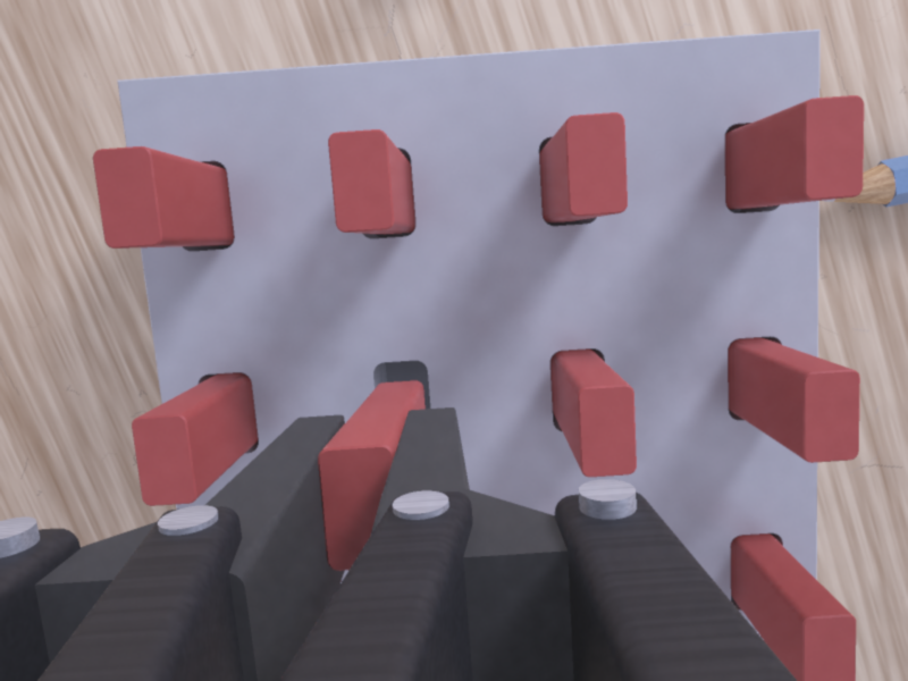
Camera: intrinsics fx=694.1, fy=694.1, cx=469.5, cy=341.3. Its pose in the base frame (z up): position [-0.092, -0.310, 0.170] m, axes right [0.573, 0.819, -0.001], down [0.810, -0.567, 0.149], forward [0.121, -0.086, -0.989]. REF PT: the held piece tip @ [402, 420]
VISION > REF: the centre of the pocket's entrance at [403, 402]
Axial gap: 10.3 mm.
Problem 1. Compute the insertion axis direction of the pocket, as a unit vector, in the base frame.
[0.00, 0.00, -1.00]

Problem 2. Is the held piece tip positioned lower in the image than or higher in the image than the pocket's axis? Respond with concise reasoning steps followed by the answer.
Tip at [402, 420], pocket at [403, 402]
Gap along the axis ≈ 10.3 mm
Pushed straight in, it lands at [407, 407]
Its miss has a component of 4.9 px down in the image
Scale that way ≈ 4.89 px/mm
Offset = 4.9 / 4.89 = 1.0 mm
Answer: Lower

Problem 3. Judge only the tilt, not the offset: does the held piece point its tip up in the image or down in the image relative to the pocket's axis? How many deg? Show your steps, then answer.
Tip at [402, 420]
30 mm back along its center line: [381, 464]
If it were straight, that would be at [381, 475]
The difference has a component of 10.9 px up in the image
At about 6.76 px/mm, that's 10.9 / 6.76 = 1.6 mm
Its back end leans asin(1.6 / 30) = 3° that way, so its tip points down in the image
Answer: 3 degrees down

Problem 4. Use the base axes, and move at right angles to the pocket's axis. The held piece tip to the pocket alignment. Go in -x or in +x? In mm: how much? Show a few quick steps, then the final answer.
Move right ≈ -0.8 mm, along [0.57, 0.82, 0.00]
Move down in the image ≈ -1.0 mm, along [0.82, -0.57, 0.00]
x: -0.8 × 0.57 + -1.0 × 0.82 = -1.3 mm
Answer: 1.3 mm -x

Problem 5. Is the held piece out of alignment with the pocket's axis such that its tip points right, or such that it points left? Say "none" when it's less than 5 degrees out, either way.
none

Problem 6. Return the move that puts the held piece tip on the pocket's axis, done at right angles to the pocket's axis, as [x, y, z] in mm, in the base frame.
[-1.3, -0.1, 0.0]

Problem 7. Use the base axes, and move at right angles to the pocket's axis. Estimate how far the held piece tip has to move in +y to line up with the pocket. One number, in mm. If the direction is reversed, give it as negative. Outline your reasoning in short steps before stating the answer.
Move right ≈ -0.8 mm, along [0.57, 0.82, 0.00]
Move down in the image ≈ -1.0 mm, along [0.82, -0.57, 0.00]
y: -0.8 × 0.82 + -1.0 × -0.57 = -0.1 mm
Answer: -0.1

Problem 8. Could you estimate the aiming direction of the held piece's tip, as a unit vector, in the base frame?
[0.05, -0.03, -1.00]
